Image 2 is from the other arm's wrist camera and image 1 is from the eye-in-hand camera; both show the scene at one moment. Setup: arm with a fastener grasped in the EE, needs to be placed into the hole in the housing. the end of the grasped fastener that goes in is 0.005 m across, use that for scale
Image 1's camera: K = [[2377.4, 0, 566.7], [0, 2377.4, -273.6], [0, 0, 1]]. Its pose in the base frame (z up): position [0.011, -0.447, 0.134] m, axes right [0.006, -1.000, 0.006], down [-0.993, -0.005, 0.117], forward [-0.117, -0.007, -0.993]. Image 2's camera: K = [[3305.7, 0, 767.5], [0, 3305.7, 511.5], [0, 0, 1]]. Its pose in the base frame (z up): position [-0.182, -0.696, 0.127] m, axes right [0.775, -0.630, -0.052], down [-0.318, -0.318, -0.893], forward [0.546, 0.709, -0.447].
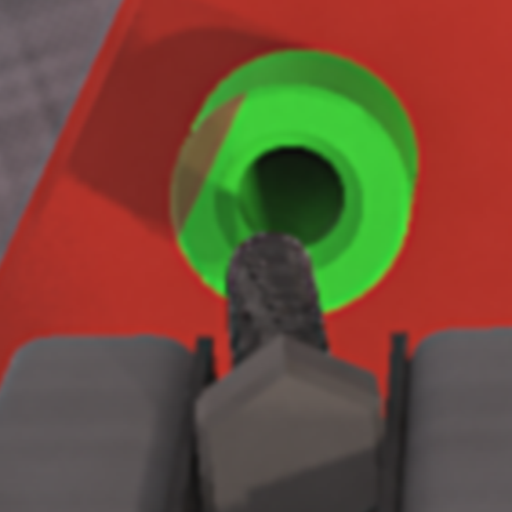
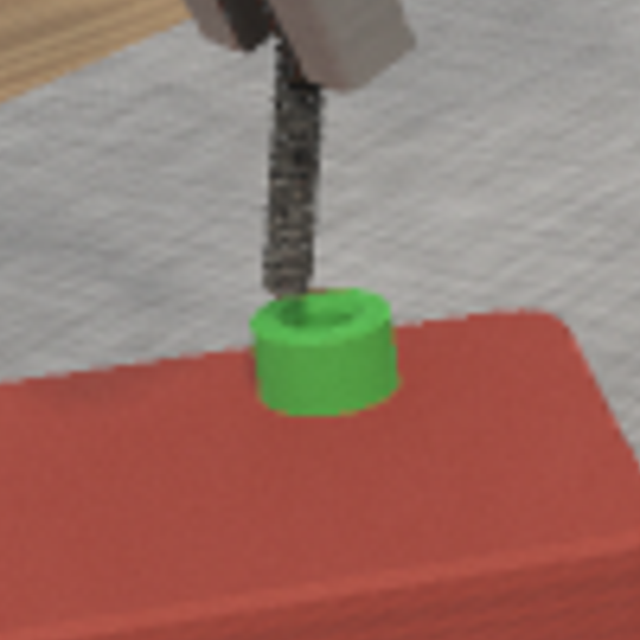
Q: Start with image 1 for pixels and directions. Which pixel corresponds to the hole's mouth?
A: (289, 203)

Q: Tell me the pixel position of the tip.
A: (269, 273)

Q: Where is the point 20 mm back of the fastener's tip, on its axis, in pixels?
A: (281, 368)

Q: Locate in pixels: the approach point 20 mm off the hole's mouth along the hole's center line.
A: (244, 331)

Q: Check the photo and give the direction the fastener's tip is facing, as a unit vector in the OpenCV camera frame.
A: [-0.15, 0.00, 0.99]

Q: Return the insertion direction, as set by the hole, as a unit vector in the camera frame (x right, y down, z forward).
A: [-0.01, -0.12, 0.99]

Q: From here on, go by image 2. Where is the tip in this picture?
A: (286, 288)

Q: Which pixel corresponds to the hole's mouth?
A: (320, 312)

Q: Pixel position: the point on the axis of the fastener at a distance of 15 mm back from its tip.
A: (295, 146)

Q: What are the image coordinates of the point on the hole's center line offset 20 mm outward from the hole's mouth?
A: (296, 120)

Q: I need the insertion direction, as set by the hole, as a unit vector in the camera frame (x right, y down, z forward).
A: [0.05, 0.89, 0.45]

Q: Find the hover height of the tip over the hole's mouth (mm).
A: 3.3

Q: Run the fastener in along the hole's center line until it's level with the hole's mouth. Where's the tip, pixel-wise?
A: (290, 319)

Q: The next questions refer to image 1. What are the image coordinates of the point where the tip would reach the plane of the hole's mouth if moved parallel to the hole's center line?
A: (276, 253)

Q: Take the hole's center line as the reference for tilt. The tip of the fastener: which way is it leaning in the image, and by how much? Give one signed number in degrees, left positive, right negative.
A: 6°

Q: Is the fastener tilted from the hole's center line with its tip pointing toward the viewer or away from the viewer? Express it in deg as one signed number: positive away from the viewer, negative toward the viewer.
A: 9

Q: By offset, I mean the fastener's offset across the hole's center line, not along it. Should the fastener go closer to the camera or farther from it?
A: Closer

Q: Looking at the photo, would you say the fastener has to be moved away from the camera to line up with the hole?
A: No

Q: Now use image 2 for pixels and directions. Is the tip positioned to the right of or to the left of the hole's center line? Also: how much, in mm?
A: 3.0 mm left

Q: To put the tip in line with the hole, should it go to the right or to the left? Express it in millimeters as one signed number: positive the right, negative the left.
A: 3.0

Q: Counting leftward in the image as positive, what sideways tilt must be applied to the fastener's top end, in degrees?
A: 10°

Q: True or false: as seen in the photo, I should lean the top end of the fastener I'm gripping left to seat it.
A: True
